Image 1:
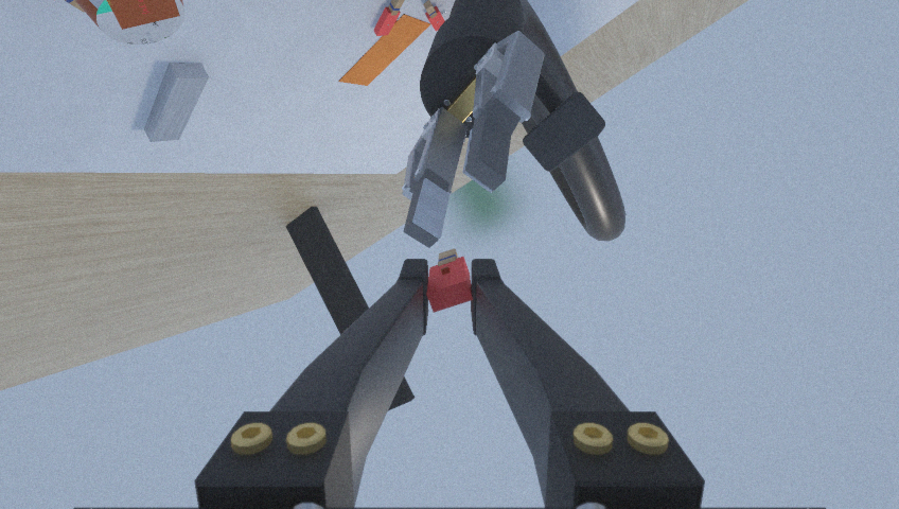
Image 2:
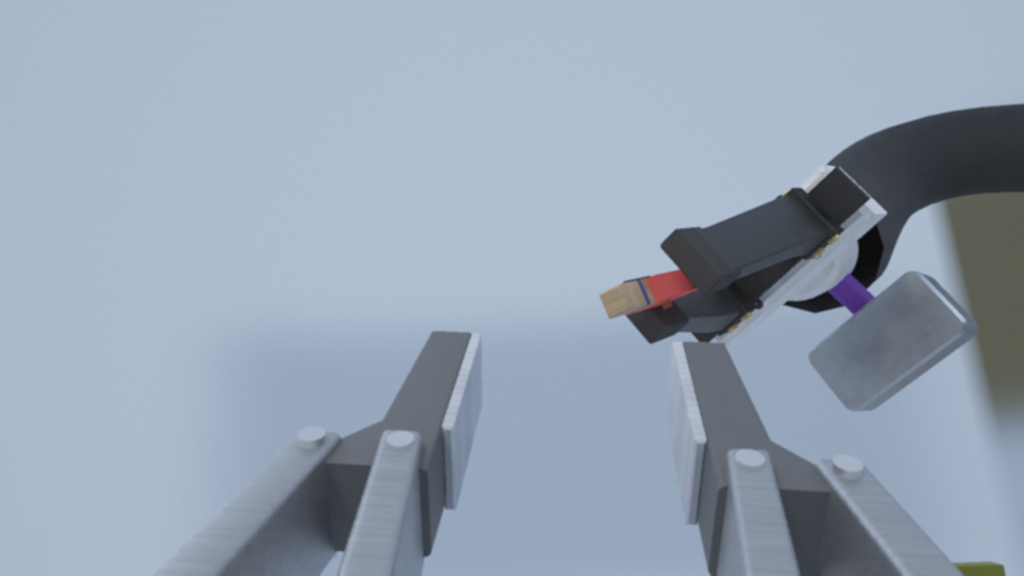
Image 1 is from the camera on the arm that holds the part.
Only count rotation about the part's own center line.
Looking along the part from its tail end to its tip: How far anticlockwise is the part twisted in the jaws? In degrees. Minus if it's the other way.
+19

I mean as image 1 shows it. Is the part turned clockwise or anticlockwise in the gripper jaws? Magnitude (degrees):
anticlockwise, 19 degrees

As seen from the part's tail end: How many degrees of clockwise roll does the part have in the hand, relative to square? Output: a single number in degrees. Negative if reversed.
-19
